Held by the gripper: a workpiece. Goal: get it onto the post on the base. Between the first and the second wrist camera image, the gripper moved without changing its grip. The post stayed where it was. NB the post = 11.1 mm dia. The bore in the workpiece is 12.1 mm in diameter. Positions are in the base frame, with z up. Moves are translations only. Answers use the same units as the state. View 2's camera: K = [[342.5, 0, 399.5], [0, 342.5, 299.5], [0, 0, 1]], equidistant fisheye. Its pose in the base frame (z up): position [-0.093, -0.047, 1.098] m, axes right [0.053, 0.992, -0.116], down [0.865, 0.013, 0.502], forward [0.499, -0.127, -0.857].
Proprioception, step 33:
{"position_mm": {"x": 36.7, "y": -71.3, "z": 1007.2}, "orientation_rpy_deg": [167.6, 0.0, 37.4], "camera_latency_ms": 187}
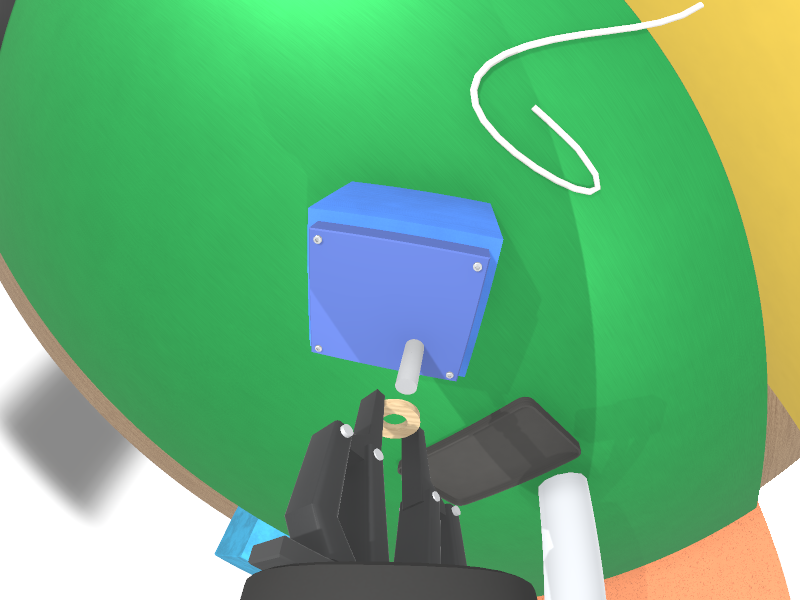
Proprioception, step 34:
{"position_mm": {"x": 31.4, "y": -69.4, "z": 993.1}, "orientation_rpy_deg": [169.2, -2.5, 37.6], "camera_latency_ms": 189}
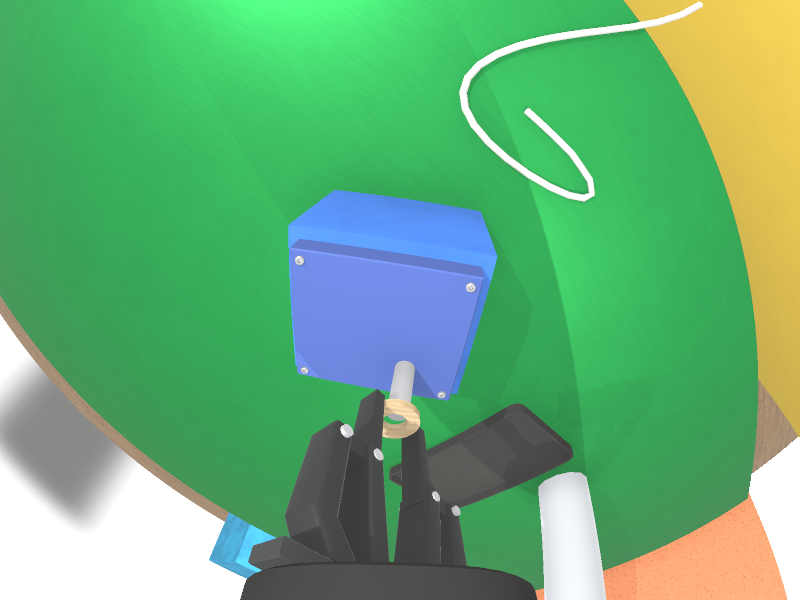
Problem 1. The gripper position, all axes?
{"x": 31.4, "y": -69.4, "z": 993.1}
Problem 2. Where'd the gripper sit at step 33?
{"x": 36.7, "y": -71.3, "z": 1007.2}
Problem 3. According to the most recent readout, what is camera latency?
189 ms
